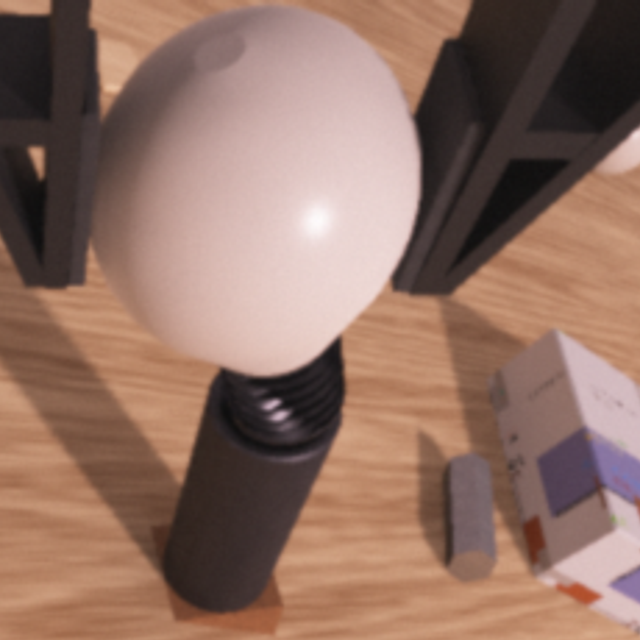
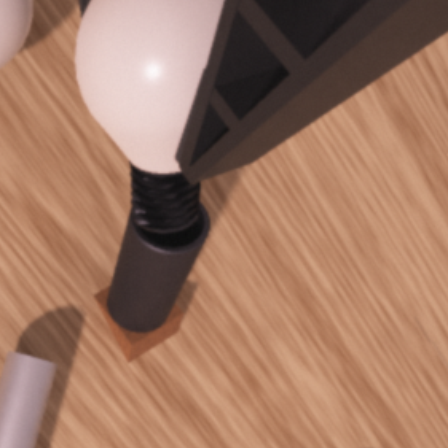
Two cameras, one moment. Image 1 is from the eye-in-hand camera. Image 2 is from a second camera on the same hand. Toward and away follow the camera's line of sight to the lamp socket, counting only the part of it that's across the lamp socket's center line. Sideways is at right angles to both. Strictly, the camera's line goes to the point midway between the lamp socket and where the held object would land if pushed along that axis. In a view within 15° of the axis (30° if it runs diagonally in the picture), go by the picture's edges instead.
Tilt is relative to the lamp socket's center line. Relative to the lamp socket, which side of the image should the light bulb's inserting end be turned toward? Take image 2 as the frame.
Left

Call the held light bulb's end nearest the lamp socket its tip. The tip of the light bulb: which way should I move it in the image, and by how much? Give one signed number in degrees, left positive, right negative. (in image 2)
15°

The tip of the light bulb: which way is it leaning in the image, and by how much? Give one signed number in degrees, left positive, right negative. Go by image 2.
-15°

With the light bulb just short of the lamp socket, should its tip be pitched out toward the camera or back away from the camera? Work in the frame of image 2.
Back away from the camera

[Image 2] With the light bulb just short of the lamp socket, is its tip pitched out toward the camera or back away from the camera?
Out toward the camera

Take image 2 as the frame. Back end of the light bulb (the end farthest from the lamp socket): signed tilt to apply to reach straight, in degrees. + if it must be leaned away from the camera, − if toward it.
-15°

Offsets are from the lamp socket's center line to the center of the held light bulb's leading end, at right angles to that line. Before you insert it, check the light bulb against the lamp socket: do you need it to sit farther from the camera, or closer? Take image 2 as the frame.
Farther

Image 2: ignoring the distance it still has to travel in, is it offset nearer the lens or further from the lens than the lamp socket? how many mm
nearer the lens, 2.0 mm

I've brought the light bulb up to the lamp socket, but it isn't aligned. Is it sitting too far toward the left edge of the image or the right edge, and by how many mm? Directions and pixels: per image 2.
The left edge, 1.4 mm
